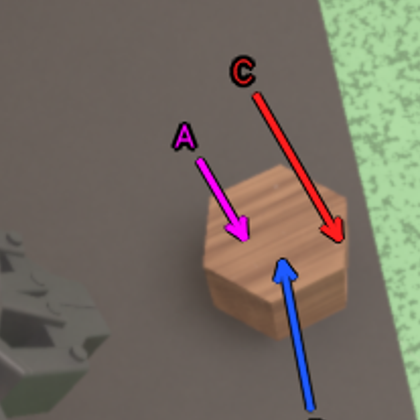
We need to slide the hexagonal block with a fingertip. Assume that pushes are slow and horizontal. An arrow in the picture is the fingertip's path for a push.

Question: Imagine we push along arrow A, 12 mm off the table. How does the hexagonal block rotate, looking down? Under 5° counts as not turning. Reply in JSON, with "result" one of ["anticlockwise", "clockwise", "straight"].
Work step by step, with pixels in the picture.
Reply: The push goes from (199, 161) to (244, 237).
In the picture, it goes mostly down.
The center of mass is at (279, 252). Projected to the push's height, it's at (280, 258).
The push's line passes left of the center of mass.
Pushing down, left of the center of mass, turns it counterclockwise.
Answer: {"result": "anticlockwise"}
